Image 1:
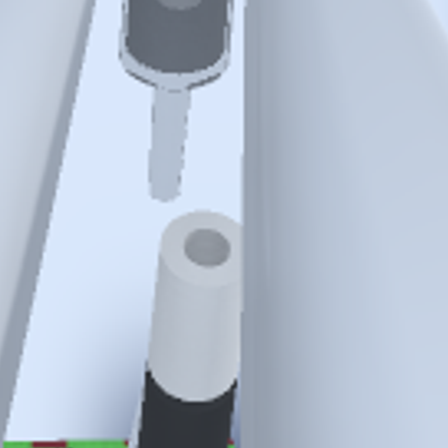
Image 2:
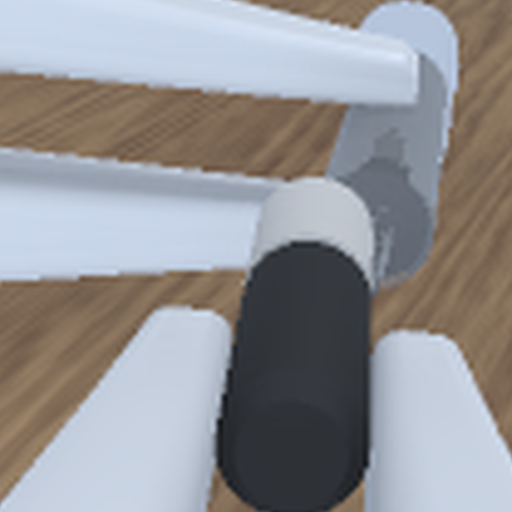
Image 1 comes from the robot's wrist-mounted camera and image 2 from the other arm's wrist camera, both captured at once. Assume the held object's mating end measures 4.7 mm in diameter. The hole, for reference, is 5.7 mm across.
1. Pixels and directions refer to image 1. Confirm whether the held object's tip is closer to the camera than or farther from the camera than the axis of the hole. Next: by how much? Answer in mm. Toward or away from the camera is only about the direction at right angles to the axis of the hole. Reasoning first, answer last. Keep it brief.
Image 1: tip at [164, 191], hole at [206, 247]
Image 2: tip at [360, 285], hole at [314, 233]
Let g be the gap along the axis, d the offset away from image 1's camera, and s the offset to the right in image 1
s ≈ -5.9 mm
In image 1 it looks 5.1 mm out along the axis: 0.74 g + 0.68 d + 0.02 s = 5.1
In image 2 it looks 4.9 mm across the axis (right is positive): 1.0 d - 0.04 s = 4.9
Solving: g = 2.8 mm, d = 4.7 mm
=> farther, 4.7 mm

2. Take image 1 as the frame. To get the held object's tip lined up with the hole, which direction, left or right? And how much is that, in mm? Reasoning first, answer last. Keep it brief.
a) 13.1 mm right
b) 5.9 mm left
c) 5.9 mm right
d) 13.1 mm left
Tip at [164, 191], hole at [206, 247]
Gap along the axis ≈ 2.7 mm
Pushed straight in, it lands at [162, 210]
Its miss has a component of 48.7 px left
Scale that way ≈ 8.27 px/mm
Offset = 48.7 / 8.27 = 5.9 mm
=> c

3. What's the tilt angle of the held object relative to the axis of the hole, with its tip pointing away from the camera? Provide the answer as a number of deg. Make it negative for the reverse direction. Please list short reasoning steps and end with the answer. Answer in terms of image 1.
If it were straight, the held object would be seen about 49° from end-on
It's seen about 53° from end-on
Its back end leans 53 - 49 = 4° farther from the camera, so its tip points closer to the camera
=> -4
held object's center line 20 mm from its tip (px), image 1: [175, 38]
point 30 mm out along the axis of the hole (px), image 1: [234, 21]
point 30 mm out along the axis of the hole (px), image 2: [324, 141]
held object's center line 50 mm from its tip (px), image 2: [388, 151]
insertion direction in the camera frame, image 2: [-0.02, 0.15, -0.99]
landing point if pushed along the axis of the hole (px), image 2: [359, 295]
